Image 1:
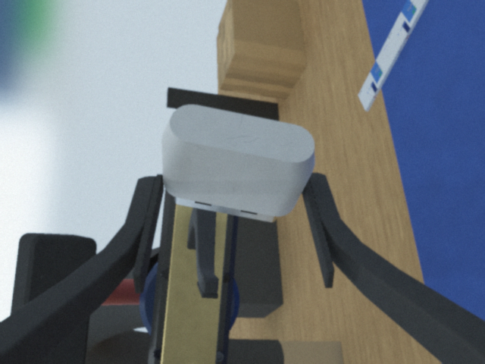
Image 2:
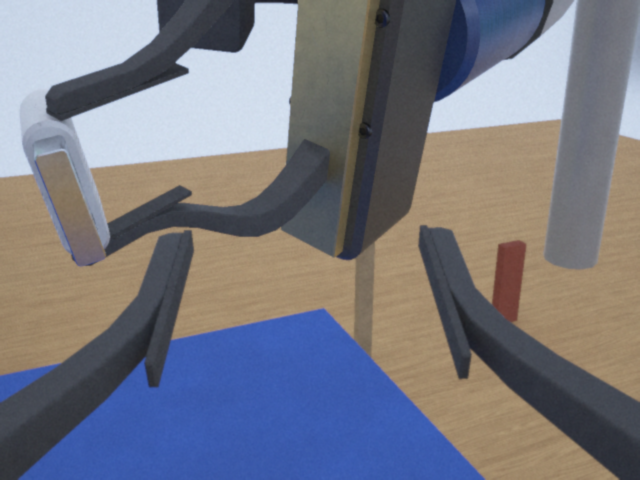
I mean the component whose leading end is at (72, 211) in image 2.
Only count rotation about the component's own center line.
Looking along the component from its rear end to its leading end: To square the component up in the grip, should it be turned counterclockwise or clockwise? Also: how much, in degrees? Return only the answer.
10° counterclockwise
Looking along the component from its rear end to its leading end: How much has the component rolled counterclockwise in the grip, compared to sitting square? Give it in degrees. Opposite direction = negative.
-10
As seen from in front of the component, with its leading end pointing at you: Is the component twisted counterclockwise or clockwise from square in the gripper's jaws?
counterclockwise
